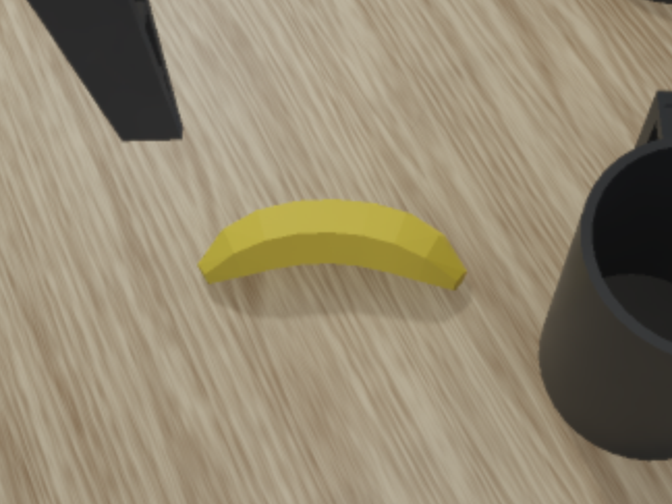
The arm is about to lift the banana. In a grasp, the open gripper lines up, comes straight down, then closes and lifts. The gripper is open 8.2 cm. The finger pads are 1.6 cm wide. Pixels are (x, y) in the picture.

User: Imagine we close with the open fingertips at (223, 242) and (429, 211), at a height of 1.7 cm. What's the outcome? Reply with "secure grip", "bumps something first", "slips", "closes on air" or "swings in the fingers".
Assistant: bumps something first
